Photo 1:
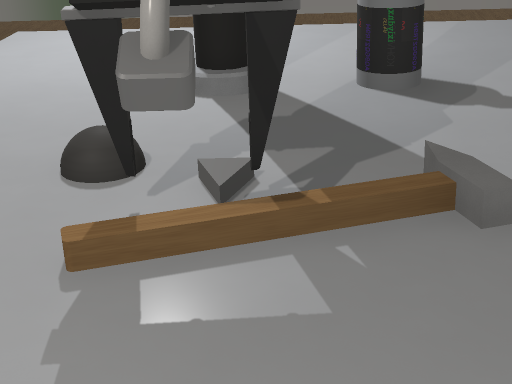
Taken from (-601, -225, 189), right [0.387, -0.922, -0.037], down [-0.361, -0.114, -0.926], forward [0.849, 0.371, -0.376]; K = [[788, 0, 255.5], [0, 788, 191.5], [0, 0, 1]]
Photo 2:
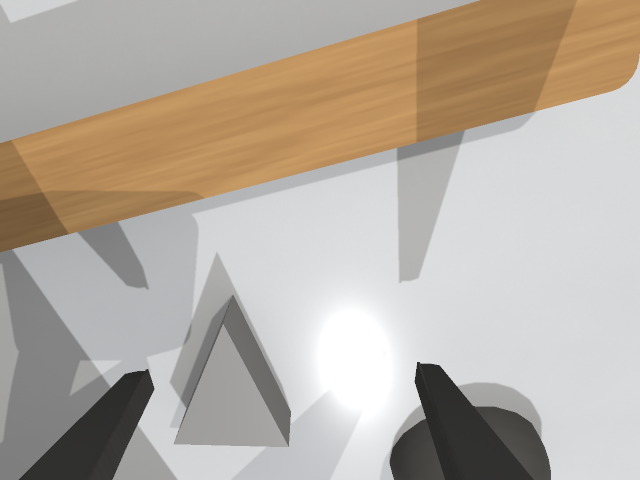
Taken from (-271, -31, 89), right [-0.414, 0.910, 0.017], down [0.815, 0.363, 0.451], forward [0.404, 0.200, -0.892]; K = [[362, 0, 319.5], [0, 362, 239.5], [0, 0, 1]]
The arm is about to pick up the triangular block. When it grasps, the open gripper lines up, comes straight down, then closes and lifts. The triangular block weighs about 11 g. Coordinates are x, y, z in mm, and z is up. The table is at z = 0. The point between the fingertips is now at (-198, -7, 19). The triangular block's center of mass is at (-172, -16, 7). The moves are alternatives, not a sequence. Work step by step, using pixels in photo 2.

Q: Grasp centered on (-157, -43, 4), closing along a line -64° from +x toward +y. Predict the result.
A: Open fingertips: (33, 395) and (248, 387)
Their height above the table: 4 mm
Way in: a finger hits the triangular block at (246, 419).
Answer: A finger hits the triangular block on the way in.

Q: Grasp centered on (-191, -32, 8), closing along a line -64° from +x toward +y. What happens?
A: Open fingertips: (74, 341) and (321, 334)
Their height above the table: 8 mm
Way in: clear.
The fingers overlap it by 5 mm from their tips.
Width at the pads: 8 mm
Once gripped, the pads press on it about 20° from head-on.
Weight: about 11 g
Center of mass: (233, 392), 24 mm horizontally from the middle of where it's gripped
The pads can hold that.
Answer: It's held firmly, and lifts cleanly.
